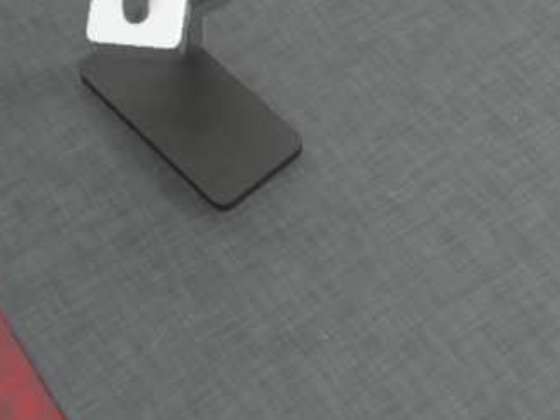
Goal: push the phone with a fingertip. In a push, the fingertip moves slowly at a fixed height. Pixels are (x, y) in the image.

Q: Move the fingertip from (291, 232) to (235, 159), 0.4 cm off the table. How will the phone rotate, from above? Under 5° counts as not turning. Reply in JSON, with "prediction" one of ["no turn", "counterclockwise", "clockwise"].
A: {"prediction": "no turn"}
